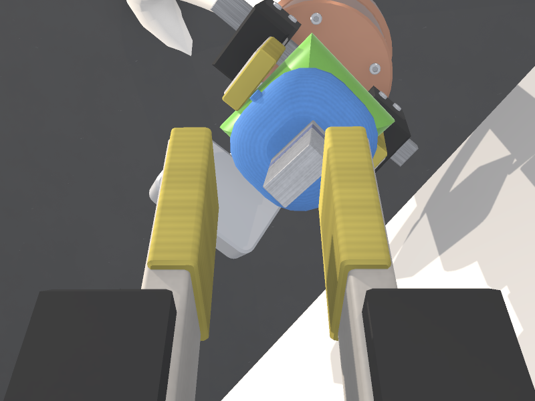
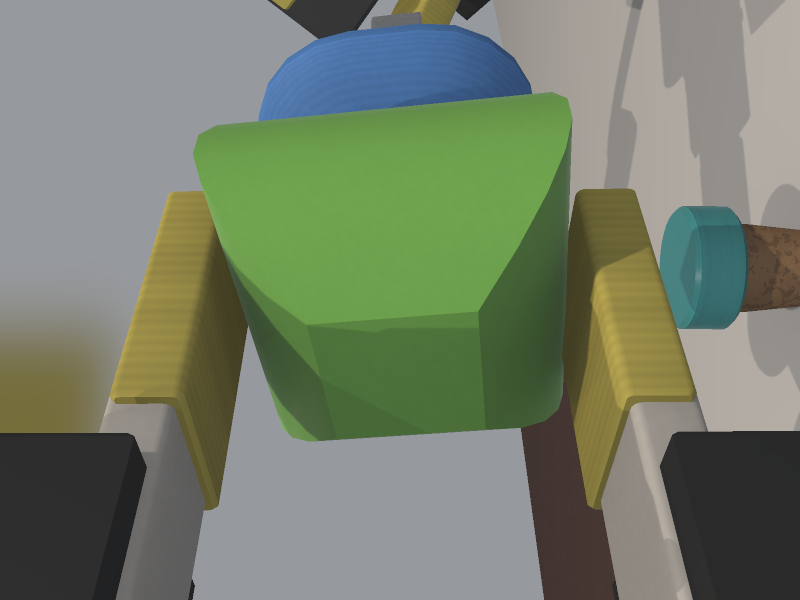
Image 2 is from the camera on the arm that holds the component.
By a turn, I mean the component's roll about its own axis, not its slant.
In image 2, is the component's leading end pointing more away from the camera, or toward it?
Away
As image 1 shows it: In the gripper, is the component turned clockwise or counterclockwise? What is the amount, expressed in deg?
Clockwise, 6°
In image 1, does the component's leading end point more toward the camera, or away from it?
Toward
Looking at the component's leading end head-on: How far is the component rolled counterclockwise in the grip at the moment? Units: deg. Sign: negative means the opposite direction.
-6
